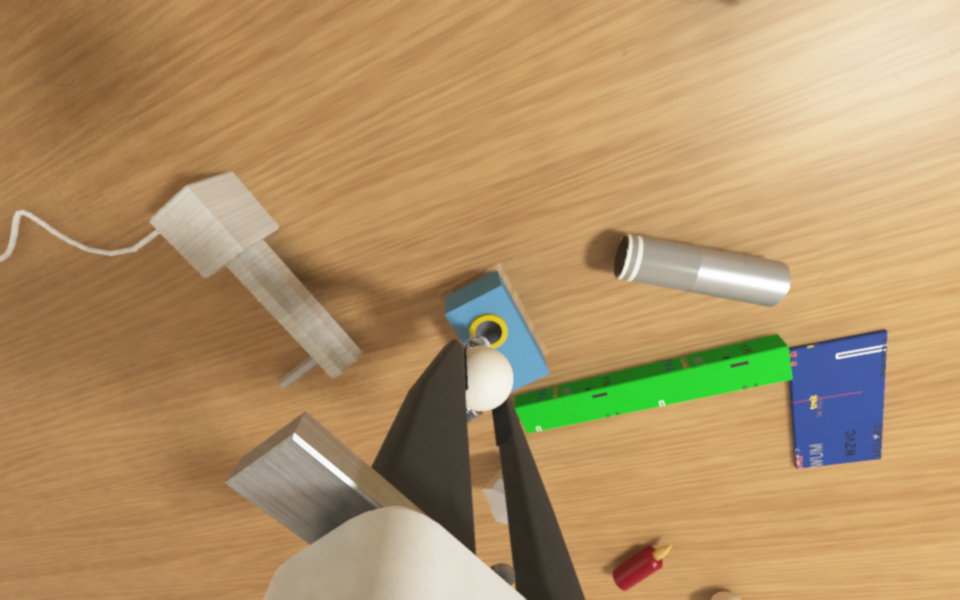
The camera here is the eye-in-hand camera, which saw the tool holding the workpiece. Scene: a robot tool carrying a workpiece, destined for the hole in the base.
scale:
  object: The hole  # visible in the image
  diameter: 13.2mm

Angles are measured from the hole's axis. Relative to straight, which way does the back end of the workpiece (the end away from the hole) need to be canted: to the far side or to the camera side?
Far side

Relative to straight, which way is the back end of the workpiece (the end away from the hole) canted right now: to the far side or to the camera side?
Camera side

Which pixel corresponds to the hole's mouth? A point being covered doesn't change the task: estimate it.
(488, 332)

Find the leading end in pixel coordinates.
(477, 347)

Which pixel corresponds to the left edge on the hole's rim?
(475, 334)

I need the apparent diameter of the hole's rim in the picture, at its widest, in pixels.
27

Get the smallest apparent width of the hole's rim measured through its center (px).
24

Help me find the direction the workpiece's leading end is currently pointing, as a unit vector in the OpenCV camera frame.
[-0.05, -0.35, 0.94]

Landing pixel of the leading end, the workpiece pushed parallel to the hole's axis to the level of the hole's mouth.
(476, 334)

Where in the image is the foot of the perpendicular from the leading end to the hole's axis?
(490, 345)
